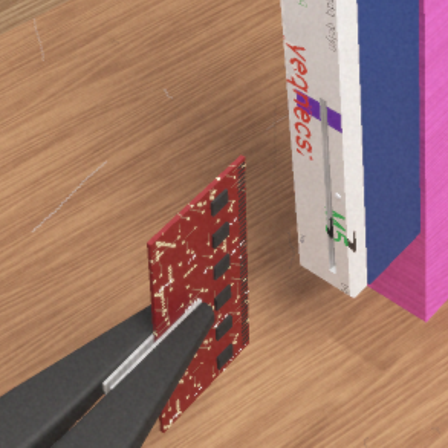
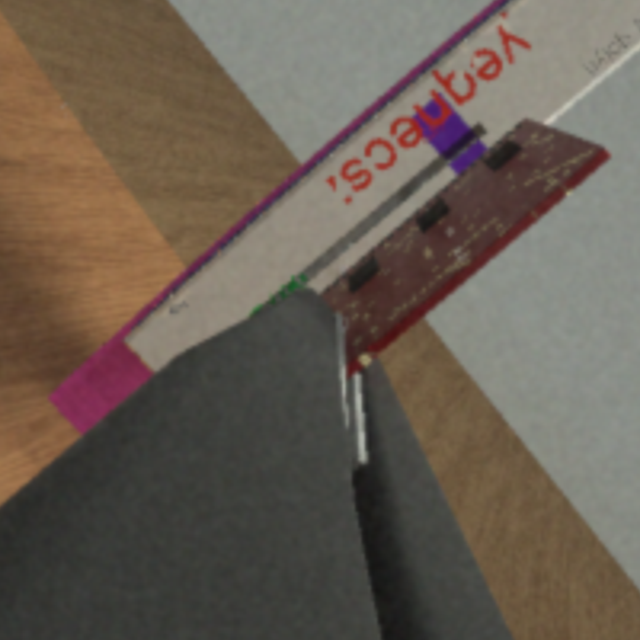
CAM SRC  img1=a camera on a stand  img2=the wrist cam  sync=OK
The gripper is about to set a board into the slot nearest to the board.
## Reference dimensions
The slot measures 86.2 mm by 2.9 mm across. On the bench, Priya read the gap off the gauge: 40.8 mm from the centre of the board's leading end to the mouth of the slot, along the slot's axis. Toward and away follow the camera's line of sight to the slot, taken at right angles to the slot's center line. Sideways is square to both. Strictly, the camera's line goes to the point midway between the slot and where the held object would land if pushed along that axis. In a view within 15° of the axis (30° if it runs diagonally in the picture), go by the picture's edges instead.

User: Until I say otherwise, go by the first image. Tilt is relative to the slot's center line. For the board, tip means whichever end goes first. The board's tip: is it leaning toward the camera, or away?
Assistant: away
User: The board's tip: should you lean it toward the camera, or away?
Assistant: toward
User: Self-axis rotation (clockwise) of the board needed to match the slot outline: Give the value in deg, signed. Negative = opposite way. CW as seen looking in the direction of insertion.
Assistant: 0.0
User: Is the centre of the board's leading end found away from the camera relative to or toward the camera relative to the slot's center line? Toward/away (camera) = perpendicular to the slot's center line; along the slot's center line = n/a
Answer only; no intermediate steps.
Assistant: toward
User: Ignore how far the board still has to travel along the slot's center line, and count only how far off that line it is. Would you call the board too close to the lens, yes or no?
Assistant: Yes
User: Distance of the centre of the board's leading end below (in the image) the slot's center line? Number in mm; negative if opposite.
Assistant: -3.6
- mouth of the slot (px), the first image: [328, 189]
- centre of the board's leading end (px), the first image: [245, 252]
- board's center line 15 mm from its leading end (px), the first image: [216, 282]
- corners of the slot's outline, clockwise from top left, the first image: [319, 99], [326, 103], [335, 272], [329, 268]
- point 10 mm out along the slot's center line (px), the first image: [308, 208]
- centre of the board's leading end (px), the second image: [337, 284]
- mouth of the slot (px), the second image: [330, 255]
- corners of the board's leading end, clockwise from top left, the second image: [168, 423], [515, 124], [521, 132], [174, 429]
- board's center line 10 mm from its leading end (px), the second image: [337, 300]
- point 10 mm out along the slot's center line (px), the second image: [325, 266]
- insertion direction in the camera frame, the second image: [0.08, -0.25, 0.96]
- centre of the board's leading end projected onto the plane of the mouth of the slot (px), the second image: [355, 234]
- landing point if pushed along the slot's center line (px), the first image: [327, 175]
